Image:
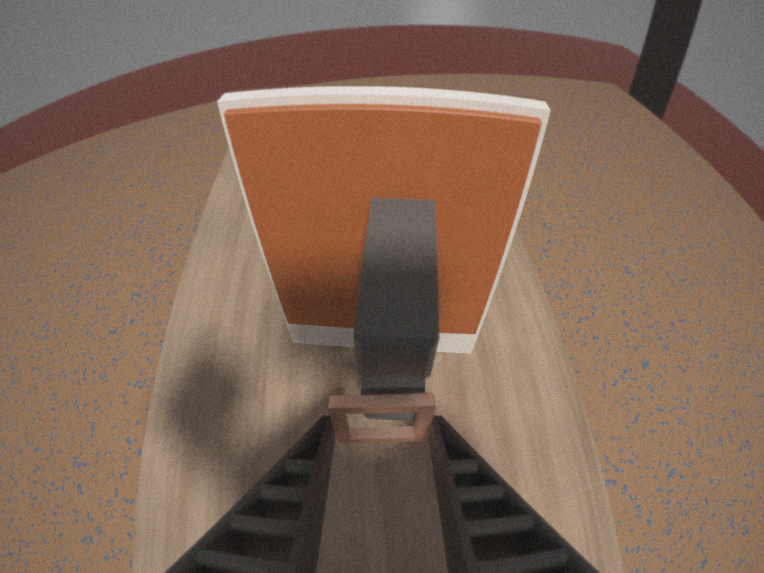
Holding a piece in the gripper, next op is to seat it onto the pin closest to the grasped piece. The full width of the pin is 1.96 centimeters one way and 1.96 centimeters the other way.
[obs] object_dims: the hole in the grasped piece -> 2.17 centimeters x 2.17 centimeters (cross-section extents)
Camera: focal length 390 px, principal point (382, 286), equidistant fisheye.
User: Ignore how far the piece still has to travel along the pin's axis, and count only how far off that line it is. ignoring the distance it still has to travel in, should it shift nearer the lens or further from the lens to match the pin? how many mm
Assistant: further from the lens, 3.9 mm
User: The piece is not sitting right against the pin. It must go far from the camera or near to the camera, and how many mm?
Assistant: Far from the camera, by 3.9 mm.
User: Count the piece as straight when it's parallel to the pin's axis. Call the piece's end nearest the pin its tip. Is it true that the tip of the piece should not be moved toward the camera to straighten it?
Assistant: No
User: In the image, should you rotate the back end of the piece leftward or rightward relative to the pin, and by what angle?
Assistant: Leftward, 5.4°
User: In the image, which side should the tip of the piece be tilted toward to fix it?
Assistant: Right
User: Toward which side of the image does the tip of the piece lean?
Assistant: Left
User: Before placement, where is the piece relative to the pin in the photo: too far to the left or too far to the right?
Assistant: It's too far to the left.
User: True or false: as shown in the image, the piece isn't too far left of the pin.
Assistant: False
